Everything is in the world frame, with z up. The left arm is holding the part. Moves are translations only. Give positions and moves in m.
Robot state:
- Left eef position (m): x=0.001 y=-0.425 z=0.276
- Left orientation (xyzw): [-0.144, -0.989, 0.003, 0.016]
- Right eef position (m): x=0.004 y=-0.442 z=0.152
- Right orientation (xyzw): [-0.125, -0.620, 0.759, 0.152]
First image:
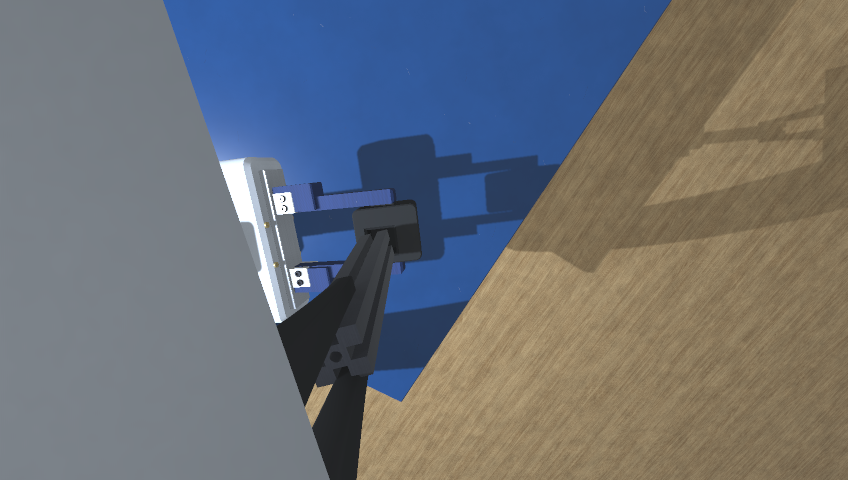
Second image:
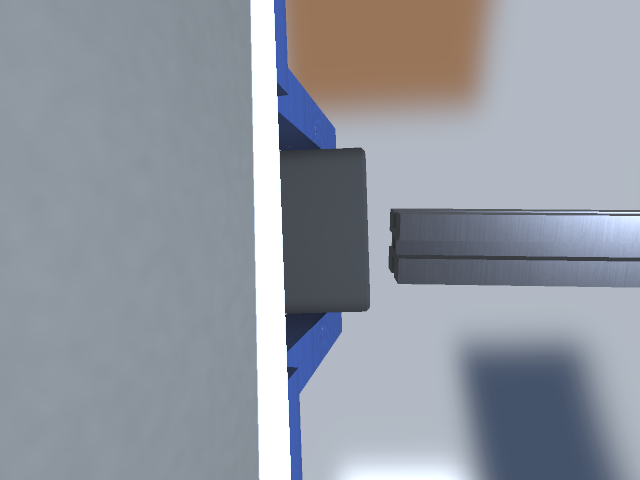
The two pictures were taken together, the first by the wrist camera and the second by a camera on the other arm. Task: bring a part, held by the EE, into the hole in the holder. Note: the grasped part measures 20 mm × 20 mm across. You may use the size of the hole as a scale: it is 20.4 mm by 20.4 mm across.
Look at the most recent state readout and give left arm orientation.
[-0.144, -0.989, 0.003, 0.016]
